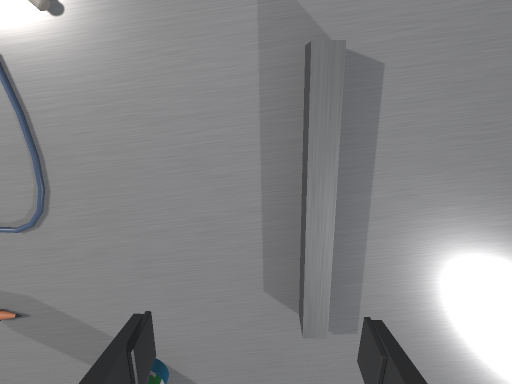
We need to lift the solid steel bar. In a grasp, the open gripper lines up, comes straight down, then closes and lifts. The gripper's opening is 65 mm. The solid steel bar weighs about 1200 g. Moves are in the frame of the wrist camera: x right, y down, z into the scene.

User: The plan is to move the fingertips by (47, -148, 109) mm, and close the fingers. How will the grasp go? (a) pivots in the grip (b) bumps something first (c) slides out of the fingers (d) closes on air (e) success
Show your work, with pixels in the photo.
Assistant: Open fingertips: (278, 35) and (377, 37)
Their height above the table: 16 mm
Way in: clear.
The fingers overlap it by 14 mm from their tips.
Width at the pads: 21 mm
Once gripped, the pads press on it head-on.
Weight: about 1200 g
Center of mass: (317, 206), 116 mm horizontally from the middle of where it's gripped
That's more twist than the pads can resist.
Answer: a
